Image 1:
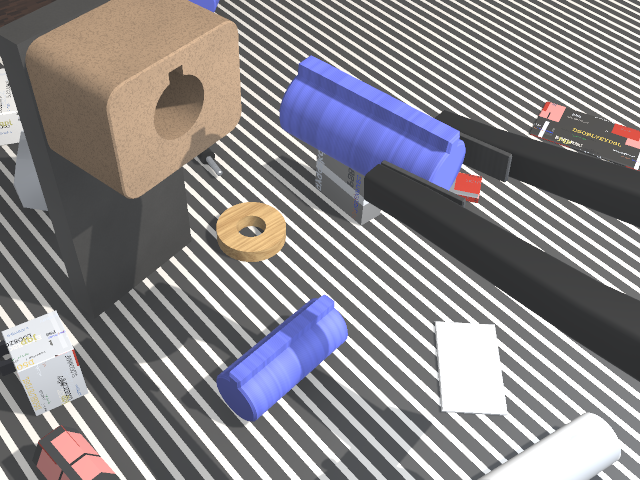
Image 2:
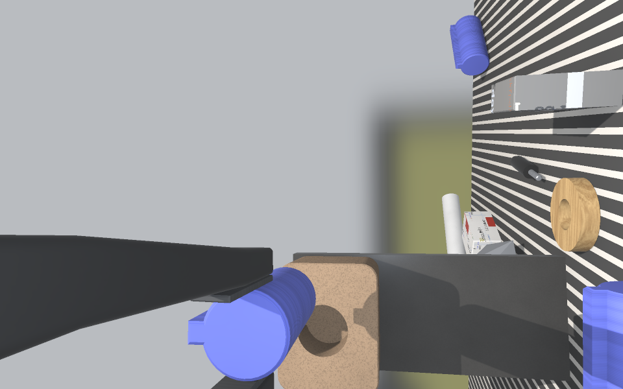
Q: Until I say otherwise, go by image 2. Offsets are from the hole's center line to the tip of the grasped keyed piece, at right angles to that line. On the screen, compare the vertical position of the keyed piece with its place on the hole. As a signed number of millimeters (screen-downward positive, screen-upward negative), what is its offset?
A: -26 mm
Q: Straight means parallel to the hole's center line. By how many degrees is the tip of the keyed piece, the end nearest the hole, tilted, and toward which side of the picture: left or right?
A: 2° to the left
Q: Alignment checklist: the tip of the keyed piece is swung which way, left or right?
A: left
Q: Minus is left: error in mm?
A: -11 mm
